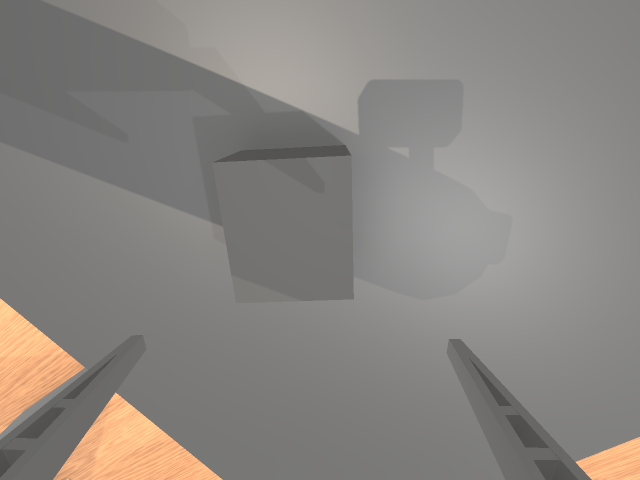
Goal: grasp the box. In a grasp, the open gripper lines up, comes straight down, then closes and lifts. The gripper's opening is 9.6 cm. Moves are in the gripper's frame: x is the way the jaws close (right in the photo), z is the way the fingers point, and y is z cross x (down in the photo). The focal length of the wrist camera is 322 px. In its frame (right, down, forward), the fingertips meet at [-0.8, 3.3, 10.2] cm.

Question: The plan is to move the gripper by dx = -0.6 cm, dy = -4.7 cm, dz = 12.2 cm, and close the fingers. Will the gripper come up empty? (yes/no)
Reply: yes
